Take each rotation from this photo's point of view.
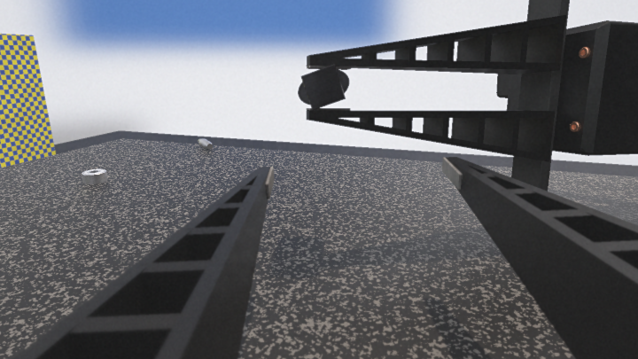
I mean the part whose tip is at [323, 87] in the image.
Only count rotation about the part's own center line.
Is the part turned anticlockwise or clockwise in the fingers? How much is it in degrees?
Anticlockwise, 19°
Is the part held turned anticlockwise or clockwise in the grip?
Anticlockwise
